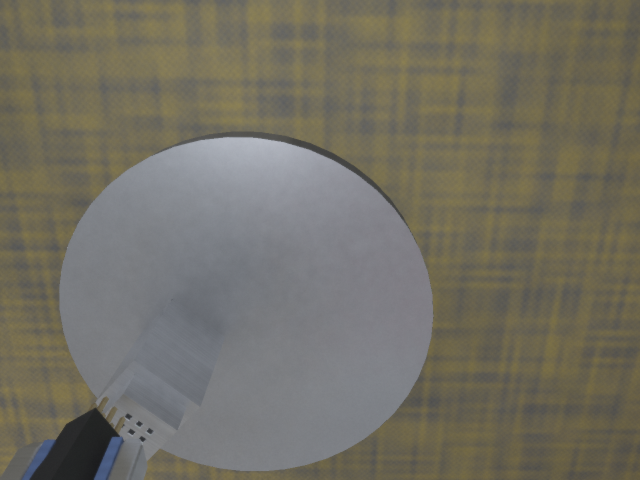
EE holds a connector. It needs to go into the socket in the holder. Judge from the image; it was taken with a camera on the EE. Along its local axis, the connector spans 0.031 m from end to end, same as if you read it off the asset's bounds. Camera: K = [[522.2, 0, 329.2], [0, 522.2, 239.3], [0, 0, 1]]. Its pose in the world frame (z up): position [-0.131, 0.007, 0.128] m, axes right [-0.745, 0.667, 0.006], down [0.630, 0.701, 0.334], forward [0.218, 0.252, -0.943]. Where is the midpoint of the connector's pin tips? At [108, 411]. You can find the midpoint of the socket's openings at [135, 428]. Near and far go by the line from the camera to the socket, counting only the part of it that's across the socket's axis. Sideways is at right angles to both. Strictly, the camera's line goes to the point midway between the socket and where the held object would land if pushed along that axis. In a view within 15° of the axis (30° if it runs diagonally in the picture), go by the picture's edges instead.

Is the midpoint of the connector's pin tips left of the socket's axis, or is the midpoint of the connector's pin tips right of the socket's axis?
Left
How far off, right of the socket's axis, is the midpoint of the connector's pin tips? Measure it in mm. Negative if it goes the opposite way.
-6
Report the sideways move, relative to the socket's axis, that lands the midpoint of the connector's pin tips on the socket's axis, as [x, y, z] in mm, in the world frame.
[1.3, 6.5, 0.0]
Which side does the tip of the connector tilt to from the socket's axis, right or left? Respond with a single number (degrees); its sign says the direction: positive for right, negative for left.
-1
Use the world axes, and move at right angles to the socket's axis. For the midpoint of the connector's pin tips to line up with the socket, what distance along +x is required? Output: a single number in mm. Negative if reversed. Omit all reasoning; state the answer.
1
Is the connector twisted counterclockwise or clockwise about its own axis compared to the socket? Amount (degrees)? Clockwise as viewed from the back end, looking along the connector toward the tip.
Clockwise, 18°
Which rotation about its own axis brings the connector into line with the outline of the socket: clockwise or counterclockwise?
Counterclockwise
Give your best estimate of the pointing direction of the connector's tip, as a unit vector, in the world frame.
[0.08, 0.00, -1.00]
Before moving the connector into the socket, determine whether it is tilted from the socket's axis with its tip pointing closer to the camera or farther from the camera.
Farther
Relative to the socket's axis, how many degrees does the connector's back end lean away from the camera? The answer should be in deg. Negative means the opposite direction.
-4
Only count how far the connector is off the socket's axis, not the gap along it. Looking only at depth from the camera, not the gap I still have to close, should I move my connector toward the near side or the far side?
Toward the far side.
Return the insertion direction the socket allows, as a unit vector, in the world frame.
[0.00, 0.00, -1.00]
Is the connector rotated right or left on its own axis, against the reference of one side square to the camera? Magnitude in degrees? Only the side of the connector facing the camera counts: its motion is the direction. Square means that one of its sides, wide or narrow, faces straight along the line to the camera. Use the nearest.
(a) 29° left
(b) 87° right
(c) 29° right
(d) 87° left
c
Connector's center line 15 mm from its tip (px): [76, 468]
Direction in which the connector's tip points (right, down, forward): [-0.07, -0.28, 0.96]
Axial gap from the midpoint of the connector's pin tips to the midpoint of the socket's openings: 2 mm
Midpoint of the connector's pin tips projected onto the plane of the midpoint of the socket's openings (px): [113, 403]
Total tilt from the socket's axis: 5°
